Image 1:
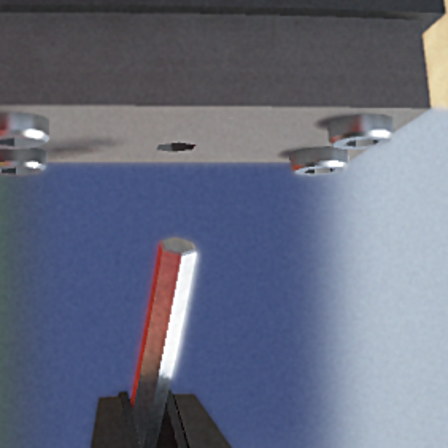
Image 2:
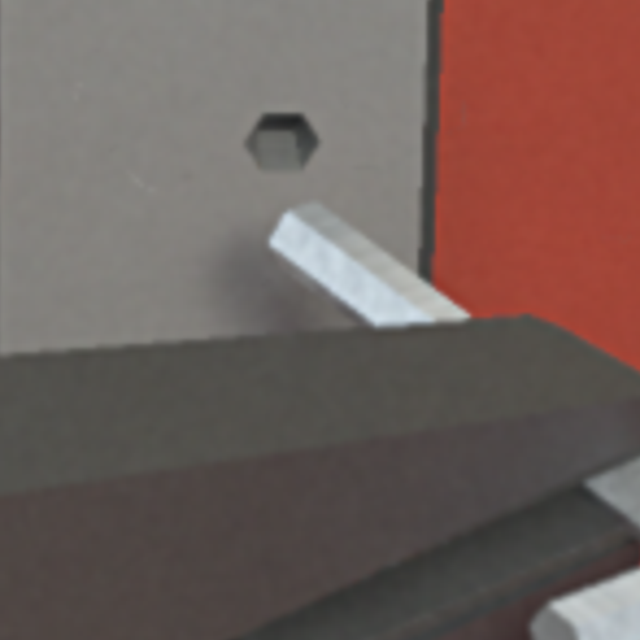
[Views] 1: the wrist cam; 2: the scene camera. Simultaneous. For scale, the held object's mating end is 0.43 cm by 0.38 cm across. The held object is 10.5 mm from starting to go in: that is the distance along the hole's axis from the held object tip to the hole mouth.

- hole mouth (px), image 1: (175, 147)
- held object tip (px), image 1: (178, 244)
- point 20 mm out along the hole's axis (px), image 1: (179, 335)
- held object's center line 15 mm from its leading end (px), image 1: (156, 361)
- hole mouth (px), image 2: (282, 142)
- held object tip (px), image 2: (295, 231)
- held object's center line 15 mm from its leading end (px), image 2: (462, 358)
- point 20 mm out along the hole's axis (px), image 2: (310, 316)
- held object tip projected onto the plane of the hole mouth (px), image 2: (281, 142)
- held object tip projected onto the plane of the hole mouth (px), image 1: (175, 147)
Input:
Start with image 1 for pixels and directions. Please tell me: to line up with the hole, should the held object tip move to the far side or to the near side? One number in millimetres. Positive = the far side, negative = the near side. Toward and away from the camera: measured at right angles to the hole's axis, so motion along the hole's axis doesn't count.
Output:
0.1
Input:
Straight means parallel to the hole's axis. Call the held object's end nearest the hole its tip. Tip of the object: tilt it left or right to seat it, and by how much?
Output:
Left by 10.0°
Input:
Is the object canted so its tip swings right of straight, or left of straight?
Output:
Right
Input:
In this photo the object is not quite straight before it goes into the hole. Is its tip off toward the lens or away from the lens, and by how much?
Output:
Toward the lens, 33.4°
